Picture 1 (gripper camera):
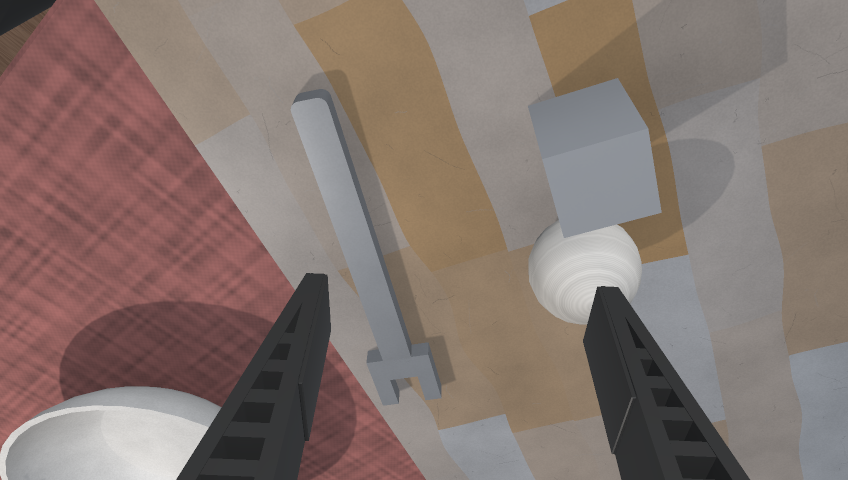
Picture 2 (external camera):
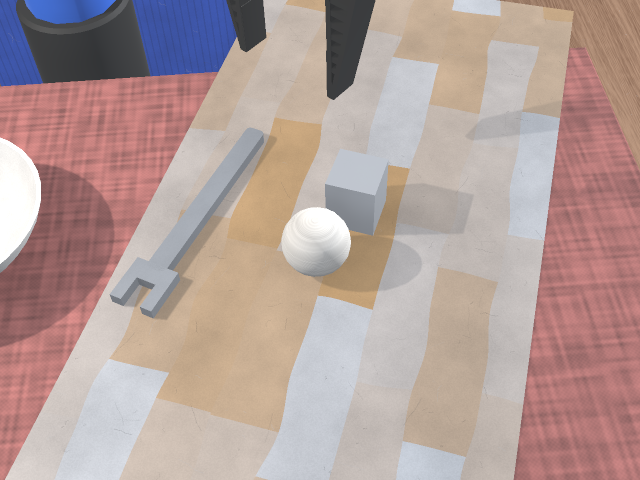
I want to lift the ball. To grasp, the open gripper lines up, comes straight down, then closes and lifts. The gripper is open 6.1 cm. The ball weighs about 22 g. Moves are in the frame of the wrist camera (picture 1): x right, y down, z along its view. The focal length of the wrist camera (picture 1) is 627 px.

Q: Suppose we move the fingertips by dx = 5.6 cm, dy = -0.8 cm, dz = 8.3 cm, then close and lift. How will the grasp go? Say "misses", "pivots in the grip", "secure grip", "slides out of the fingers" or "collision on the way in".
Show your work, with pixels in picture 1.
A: Open fingertips: (517, 259) and (683, 266)
Their height above the table: 2.4 cm
Way in: clear.
The fingers overlap it by 1.7 cm from their tips.
Width at the pads: 4.0 cm
Once gripped, the pads press on it about 10° from head-on.
Weight: about 22 g
Center of mass: (583, 269), 0.6 cm horizontally from the middle of where it's gripped
The pads can hold that.
Answer: secure grip

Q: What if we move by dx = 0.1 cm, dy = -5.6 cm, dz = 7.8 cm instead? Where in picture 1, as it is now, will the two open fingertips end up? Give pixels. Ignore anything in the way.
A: (365, 126) and (535, 134)

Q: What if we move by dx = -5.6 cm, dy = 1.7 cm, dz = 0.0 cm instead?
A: (88, 376) and (349, 388)
